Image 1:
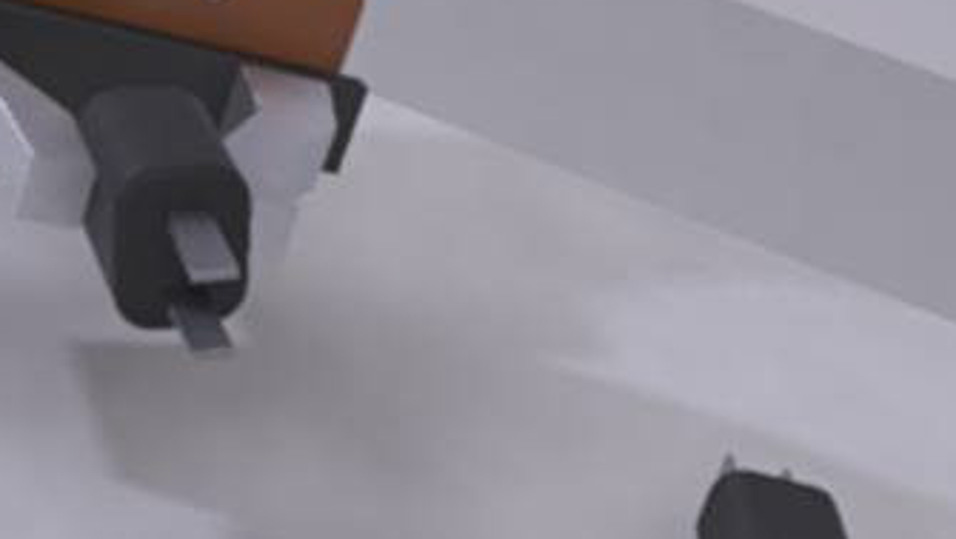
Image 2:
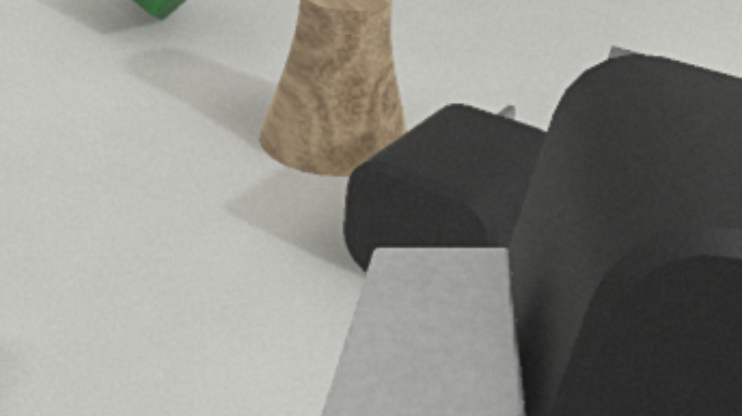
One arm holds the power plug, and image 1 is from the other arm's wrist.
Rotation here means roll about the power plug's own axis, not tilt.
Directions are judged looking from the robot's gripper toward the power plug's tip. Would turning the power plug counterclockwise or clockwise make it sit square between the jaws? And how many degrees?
16° counterclockwise

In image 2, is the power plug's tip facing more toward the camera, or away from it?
away

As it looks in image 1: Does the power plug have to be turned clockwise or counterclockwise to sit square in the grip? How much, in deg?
16° clockwise

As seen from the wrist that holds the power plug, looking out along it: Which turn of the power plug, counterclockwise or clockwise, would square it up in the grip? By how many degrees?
16° counterclockwise

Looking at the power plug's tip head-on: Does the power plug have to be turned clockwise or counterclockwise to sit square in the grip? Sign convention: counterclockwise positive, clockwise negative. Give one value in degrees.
-16
